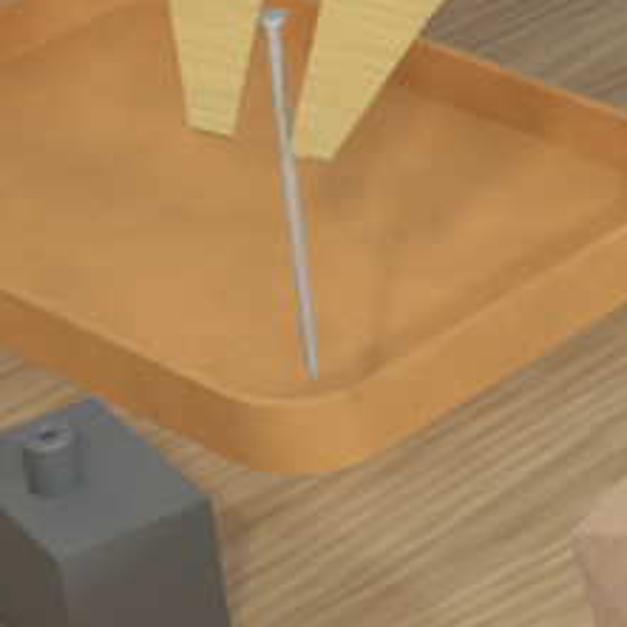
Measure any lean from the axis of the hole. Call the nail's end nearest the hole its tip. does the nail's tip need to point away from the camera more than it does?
yes
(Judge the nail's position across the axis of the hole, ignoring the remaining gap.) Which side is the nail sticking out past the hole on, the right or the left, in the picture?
right
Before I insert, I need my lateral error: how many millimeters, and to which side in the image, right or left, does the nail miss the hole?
41 mm, right
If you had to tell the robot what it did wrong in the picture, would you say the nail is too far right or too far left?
I'd say it's too far right.
